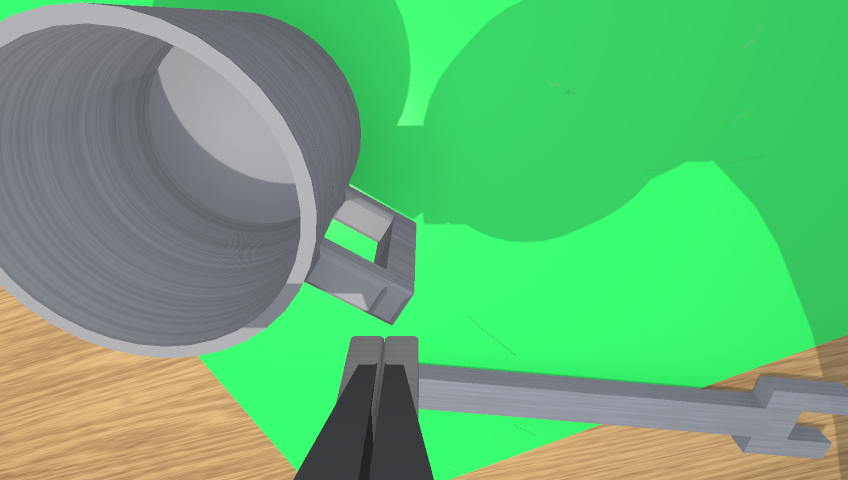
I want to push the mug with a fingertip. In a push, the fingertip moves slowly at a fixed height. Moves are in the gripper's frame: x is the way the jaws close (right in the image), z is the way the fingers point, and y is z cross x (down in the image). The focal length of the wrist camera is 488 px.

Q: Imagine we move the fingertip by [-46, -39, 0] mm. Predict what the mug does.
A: It slides along with almost no turn.

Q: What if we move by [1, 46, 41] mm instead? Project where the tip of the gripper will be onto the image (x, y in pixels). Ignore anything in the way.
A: [400, 392]

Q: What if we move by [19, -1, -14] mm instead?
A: [462, 395]
